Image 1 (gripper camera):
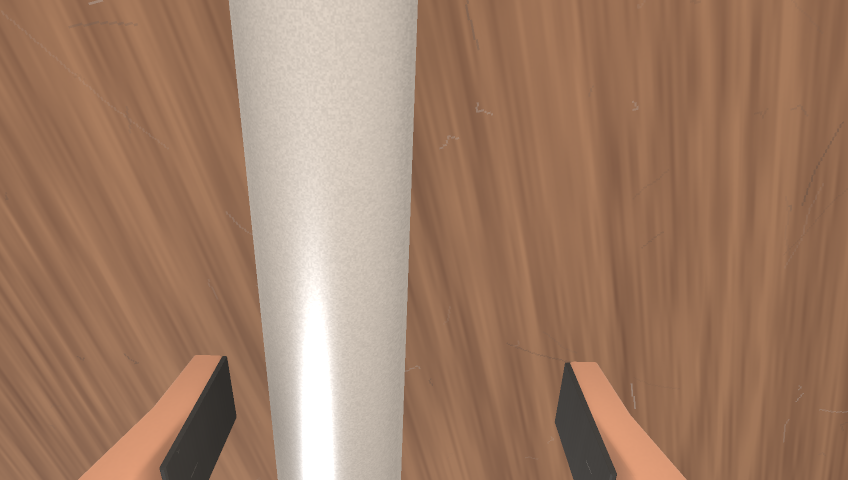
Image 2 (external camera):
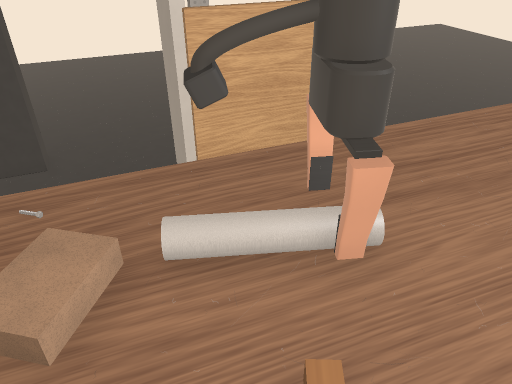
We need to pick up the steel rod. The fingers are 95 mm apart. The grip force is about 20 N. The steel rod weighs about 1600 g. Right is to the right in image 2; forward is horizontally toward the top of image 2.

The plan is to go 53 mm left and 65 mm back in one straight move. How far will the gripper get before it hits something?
About 64 mm
